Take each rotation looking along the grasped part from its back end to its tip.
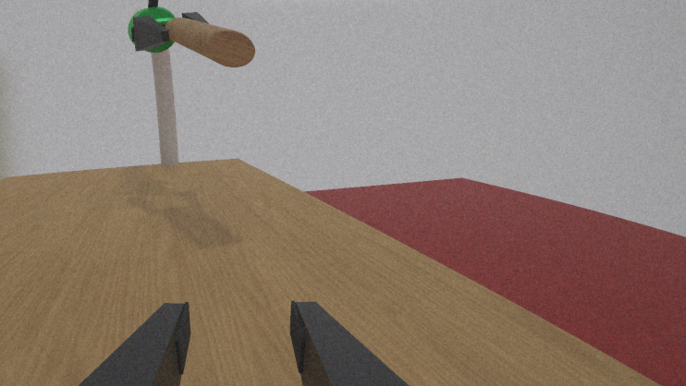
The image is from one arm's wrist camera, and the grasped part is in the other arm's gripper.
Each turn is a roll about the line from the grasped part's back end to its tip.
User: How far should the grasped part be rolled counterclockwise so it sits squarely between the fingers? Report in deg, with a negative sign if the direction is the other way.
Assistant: -19

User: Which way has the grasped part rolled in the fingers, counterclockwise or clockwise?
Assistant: Counterclockwise

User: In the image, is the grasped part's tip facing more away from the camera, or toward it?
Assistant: Toward
